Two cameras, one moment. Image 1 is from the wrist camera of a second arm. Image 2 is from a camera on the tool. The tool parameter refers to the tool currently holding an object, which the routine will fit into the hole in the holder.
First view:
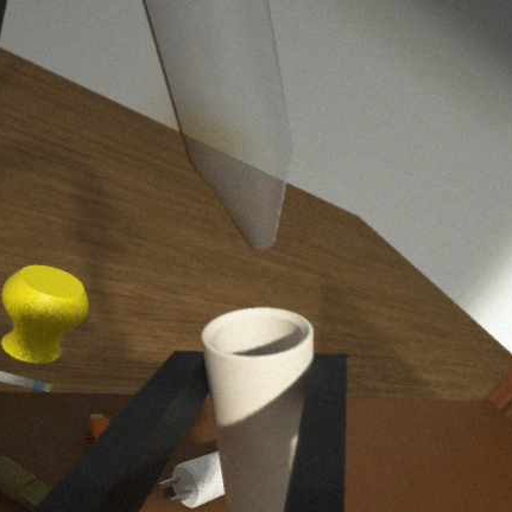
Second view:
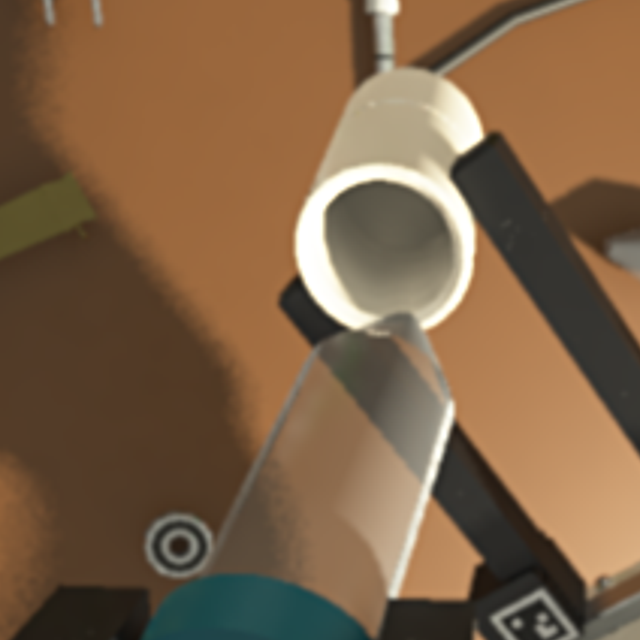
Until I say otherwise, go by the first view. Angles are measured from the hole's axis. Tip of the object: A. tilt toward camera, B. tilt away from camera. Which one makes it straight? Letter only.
B
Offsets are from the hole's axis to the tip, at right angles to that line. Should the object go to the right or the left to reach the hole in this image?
The left
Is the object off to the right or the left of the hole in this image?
The right
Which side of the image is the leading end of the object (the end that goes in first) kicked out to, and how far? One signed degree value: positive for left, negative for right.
-9°
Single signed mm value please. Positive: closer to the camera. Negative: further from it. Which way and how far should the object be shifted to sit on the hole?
-6.0
